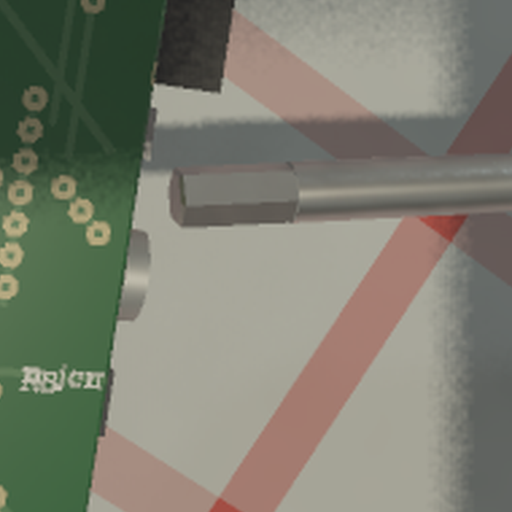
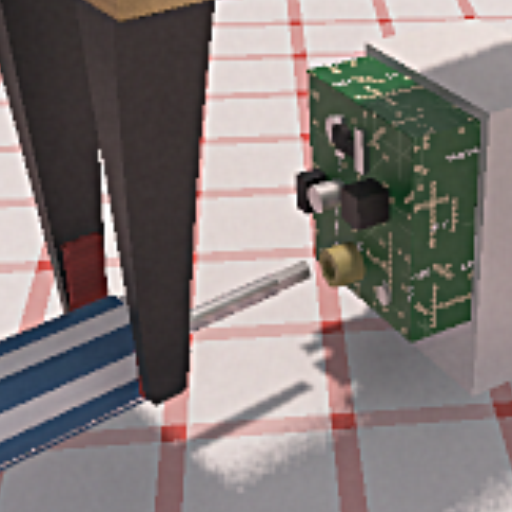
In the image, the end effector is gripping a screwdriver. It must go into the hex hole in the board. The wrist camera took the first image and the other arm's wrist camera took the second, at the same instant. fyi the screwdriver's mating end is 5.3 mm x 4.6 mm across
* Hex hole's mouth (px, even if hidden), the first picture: (97, 177)
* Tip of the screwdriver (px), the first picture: (174, 197)
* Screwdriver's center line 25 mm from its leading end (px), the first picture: (451, 185)
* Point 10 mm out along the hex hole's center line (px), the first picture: (212, 192)
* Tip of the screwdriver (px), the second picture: (305, 269)
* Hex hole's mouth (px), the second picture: (329, 269)
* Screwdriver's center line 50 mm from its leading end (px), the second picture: (130, 348)
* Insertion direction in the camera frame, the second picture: [0.82, -0.32, 0.47]
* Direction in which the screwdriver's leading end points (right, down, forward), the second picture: [0.72, -0.39, 0.58]
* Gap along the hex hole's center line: 6.3 mm
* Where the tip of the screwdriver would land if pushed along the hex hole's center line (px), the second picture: (327, 262)
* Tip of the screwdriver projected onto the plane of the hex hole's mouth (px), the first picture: (100, 188)
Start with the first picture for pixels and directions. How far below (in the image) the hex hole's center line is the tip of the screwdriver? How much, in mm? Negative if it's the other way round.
0.8
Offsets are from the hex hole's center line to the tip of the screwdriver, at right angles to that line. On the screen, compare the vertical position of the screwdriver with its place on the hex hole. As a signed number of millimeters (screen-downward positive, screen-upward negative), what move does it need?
-0.8 mm
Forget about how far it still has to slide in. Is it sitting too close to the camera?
Yes
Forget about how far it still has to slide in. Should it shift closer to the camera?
No
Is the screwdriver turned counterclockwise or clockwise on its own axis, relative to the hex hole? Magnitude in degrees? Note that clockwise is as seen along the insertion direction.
Counterclockwise, 9°
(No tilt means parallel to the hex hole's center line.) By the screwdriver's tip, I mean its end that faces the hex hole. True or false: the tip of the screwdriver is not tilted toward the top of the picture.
True
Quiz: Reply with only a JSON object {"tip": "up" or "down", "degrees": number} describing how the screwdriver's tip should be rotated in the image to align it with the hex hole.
{"tip": "up", "degrees": 9}
